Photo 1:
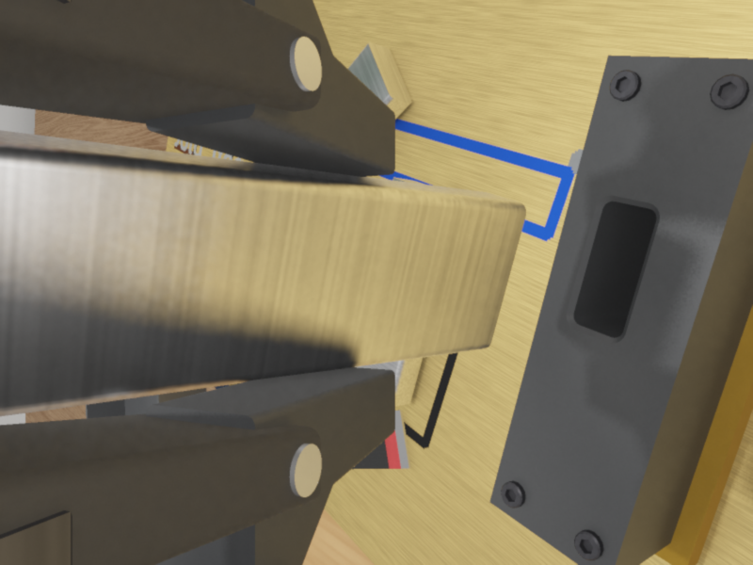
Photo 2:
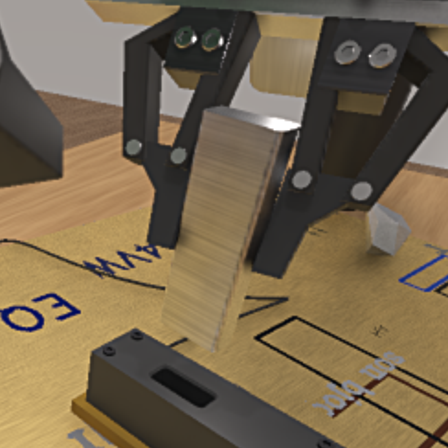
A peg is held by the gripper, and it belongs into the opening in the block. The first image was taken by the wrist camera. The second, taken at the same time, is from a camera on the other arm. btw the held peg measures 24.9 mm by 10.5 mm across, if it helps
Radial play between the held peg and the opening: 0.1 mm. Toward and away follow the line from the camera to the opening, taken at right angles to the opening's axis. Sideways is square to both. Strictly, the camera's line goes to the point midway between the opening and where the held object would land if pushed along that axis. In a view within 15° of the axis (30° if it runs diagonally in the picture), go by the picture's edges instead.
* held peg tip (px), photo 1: [483, 270]
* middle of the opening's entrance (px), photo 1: [610, 269]
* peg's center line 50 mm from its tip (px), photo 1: [197, 272]
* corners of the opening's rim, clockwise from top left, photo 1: [602, 198], [656, 210], [617, 341], [568, 322]
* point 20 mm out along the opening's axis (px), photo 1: [552, 267]
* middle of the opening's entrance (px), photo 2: [182, 385]
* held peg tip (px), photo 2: [193, 331]
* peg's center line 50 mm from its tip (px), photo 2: [230, 192]
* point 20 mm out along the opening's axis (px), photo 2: [192, 344]
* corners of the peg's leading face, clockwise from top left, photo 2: [157, 319], [175, 310], [232, 342], [213, 354]
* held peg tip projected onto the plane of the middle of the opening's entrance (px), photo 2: [177, 395]
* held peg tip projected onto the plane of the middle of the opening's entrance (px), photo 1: [577, 272]
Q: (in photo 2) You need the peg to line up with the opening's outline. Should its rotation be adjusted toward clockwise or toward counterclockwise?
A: It should be adjusted toward counterclockwise.
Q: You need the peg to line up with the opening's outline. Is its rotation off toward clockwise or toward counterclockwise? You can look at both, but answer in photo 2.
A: It's off toward clockwise.
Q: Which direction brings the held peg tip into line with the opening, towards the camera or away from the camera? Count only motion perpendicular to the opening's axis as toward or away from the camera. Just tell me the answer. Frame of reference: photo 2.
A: away
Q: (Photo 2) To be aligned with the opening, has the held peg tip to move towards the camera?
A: no
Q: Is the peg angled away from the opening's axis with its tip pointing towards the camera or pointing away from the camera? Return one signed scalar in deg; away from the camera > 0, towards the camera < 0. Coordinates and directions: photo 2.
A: +1
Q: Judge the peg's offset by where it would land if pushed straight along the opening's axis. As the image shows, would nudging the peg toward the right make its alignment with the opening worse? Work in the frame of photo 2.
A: No
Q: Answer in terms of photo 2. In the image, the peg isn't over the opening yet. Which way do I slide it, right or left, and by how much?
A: Right, 1 mm
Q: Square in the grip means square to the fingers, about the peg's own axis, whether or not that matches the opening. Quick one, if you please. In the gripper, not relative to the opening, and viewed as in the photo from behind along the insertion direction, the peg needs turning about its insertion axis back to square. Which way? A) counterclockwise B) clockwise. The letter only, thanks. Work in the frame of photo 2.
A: A
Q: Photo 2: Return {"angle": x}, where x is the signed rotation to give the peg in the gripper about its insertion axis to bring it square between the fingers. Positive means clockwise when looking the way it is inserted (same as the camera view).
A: {"angle": -19}
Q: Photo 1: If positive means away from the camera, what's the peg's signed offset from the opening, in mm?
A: +7 mm
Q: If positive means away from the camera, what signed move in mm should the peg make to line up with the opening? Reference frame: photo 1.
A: -7 mm
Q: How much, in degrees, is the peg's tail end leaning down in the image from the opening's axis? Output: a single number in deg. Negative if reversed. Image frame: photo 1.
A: +1
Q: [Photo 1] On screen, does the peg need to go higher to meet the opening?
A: Yes
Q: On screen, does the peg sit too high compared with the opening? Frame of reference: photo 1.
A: No
